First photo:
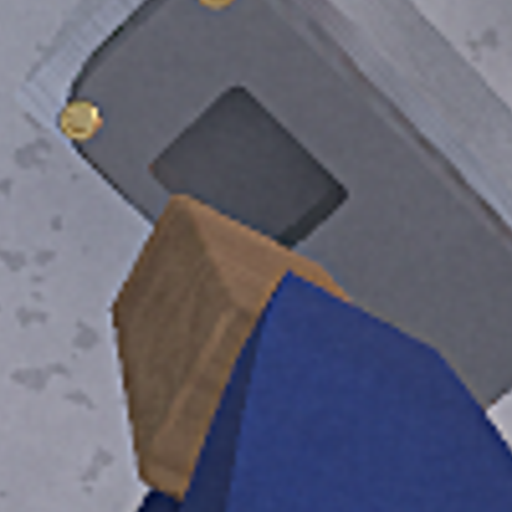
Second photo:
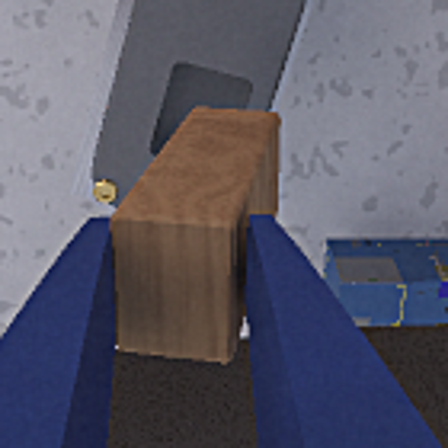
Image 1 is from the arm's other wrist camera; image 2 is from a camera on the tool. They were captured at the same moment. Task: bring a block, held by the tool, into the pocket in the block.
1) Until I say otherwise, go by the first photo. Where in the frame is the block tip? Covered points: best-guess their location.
[218, 291]
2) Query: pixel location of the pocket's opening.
[248, 181]
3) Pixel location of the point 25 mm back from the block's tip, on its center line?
[240, 336]
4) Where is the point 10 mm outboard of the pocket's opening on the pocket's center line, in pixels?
[246, 202]
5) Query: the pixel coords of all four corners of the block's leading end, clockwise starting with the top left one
[176, 196], [321, 271], [259, 382], [114, 310]
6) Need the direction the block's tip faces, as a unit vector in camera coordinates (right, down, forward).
[-0.14, -0.25, 0.96]
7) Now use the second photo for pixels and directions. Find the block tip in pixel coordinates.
[235, 162]
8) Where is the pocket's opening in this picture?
[200, 118]
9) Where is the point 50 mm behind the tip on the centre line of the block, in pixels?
[192, 249]
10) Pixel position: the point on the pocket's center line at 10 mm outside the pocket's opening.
[202, 131]
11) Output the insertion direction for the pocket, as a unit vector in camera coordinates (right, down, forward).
[0.01, -0.41, 0.91]
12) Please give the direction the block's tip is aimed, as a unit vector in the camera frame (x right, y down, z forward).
[0.24, -0.35, 0.91]
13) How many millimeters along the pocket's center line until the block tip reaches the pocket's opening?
Can't tell exactly from this far: about 28 to 53 mm. A closer look would help.
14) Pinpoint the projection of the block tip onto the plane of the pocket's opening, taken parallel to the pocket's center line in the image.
[227, 118]
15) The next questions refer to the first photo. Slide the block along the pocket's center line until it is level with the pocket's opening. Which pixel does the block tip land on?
[227, 215]
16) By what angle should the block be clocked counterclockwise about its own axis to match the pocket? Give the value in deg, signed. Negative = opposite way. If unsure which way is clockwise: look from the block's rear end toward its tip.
-16
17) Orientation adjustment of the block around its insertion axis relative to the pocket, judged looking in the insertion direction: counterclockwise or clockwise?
clockwise
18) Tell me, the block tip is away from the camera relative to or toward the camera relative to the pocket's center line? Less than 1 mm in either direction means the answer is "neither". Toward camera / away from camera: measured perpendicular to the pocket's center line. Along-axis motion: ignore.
Away
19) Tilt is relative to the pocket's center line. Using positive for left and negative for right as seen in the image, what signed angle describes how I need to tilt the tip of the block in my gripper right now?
-8°
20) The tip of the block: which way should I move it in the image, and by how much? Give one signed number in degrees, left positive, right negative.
-8°
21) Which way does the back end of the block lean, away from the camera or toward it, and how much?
Toward the camera, 11 degrees.
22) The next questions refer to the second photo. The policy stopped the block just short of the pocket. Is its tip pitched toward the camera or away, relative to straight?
Its tip is pitched away from the camera.
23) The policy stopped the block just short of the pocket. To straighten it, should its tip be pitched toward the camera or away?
Its tip should be pitched toward the camera.
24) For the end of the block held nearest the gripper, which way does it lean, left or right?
left
